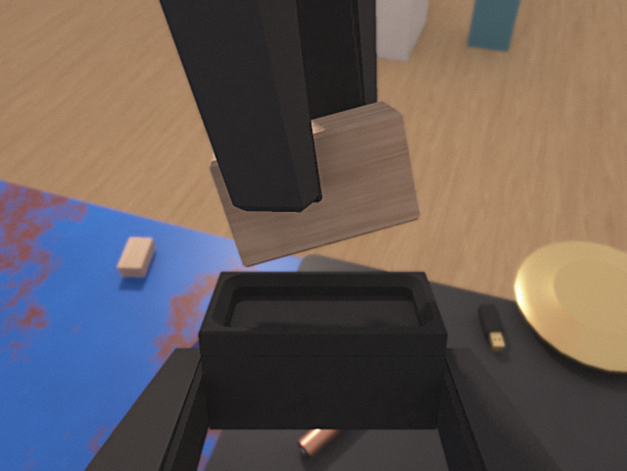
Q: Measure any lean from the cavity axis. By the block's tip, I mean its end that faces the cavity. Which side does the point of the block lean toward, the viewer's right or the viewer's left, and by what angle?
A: The viewer's right, 13°

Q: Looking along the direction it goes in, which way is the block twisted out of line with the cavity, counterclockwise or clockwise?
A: It's twisted 8° counterclockwise out of line.

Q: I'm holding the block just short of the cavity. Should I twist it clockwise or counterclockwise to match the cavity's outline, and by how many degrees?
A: Clockwise, 8 degrees.

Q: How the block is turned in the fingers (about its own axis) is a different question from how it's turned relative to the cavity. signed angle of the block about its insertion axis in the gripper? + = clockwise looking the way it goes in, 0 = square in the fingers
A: -32°

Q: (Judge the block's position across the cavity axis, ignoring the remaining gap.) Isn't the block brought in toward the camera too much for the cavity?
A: No

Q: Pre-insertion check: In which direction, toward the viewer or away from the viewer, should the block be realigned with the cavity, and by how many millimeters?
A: Toward the viewer, 6 mm

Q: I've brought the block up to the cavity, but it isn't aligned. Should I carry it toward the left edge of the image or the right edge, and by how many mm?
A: The left edge, 1 mm
